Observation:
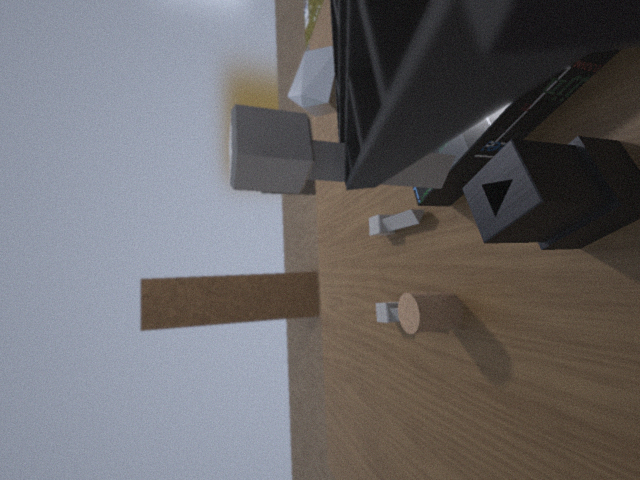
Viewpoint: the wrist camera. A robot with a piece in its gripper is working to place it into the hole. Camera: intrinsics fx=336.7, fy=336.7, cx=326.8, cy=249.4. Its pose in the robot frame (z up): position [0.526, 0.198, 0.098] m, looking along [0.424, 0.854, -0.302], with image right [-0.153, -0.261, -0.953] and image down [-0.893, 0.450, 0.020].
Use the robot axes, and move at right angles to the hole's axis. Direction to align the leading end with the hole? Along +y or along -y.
+y
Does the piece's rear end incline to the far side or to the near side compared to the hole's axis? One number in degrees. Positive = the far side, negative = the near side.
-1
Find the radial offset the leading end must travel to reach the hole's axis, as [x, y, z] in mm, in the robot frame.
[-6.3, 3.2, 0.0]
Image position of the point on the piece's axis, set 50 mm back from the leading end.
(274, 152)
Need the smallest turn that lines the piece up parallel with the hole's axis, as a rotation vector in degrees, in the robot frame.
[-1, -1, 0]
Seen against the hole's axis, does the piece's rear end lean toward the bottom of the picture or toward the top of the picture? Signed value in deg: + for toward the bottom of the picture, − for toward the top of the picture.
-1
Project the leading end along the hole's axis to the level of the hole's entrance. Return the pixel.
(495, 171)
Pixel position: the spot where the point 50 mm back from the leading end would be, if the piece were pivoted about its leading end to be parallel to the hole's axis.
(273, 157)
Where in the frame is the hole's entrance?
(496, 193)
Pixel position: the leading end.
(443, 168)
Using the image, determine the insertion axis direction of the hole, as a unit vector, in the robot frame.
[0.00, 0.00, -1.00]
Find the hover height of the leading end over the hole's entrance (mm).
19 mm
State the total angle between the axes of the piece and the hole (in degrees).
1 degree
